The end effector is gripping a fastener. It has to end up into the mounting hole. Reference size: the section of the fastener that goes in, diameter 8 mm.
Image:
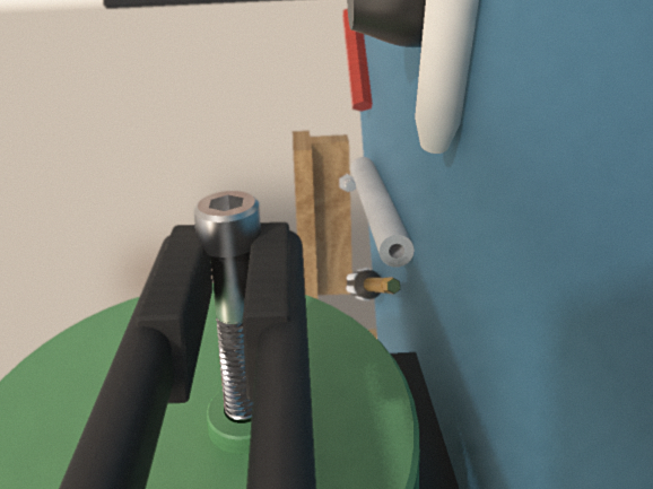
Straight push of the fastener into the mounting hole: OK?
Yes. It's lined up and straight, so push it straight in.

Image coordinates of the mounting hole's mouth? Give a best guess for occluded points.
[243, 407]

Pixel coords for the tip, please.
[243, 406]

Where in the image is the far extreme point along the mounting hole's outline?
[242, 391]

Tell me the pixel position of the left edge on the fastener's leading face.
[224, 408]

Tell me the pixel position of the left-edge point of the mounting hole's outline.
[223, 410]

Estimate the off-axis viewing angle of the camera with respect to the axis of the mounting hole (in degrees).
48°

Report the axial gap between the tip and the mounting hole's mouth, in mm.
0.2 mm

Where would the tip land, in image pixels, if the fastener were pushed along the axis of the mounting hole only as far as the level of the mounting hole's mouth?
[243, 406]
